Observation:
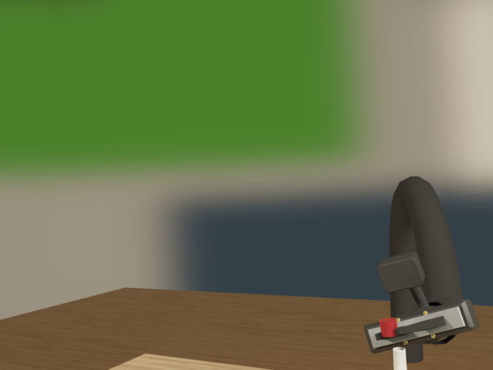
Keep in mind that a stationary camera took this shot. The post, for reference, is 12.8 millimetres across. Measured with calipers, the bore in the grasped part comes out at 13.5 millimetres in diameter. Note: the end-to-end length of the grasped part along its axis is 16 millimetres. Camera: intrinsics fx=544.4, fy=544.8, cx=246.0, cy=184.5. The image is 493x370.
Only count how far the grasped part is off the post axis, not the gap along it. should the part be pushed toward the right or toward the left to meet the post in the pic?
toward the right
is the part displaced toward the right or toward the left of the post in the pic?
toward the left
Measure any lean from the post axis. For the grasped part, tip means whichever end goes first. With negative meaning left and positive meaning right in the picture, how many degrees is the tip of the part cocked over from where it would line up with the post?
6°
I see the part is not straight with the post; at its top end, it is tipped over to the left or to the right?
It is tipped to the left.
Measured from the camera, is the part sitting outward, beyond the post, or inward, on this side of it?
Inward
